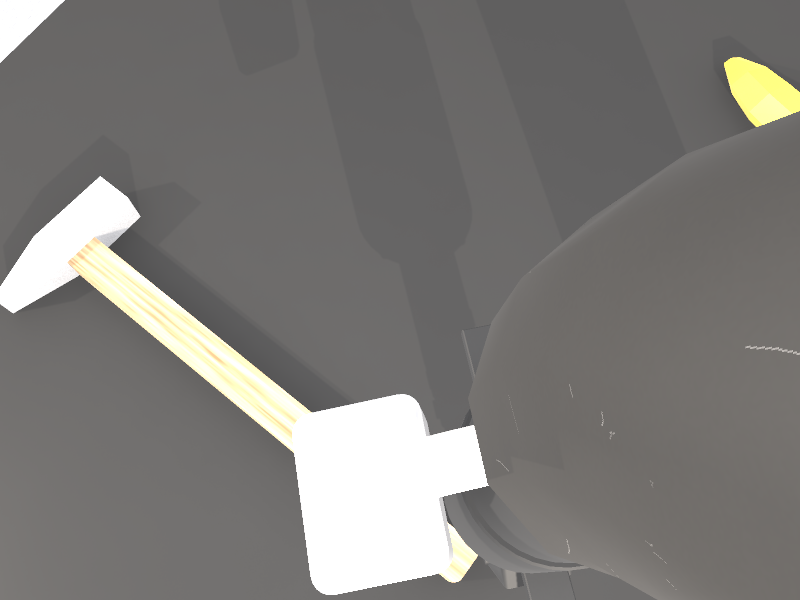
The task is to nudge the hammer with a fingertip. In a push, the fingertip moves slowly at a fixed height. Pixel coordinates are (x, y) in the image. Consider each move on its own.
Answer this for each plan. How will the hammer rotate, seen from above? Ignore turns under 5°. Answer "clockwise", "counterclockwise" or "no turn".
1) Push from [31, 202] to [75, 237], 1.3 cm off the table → no turn
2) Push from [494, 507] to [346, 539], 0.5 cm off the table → clockwise
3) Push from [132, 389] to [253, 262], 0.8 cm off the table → counterclockwise
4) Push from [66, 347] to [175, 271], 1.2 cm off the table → counterclockwise
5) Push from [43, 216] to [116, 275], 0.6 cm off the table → no turn
